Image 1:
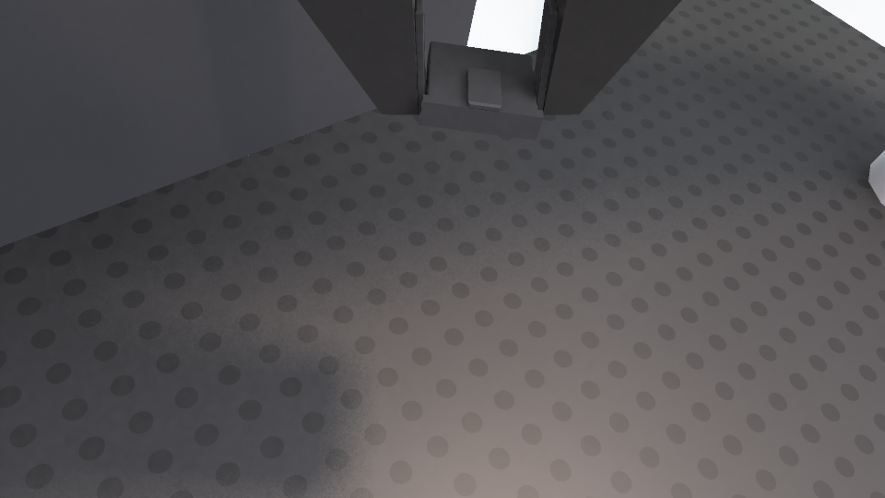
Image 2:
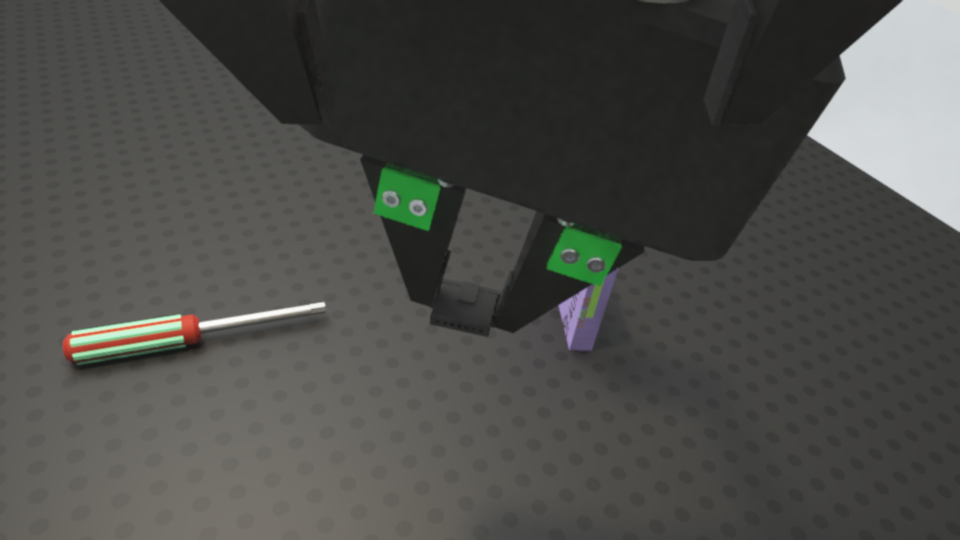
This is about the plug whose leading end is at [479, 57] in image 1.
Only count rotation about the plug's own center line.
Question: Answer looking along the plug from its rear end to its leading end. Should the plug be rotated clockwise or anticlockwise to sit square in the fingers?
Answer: anticlockwise

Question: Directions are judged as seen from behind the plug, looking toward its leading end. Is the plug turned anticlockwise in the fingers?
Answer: no
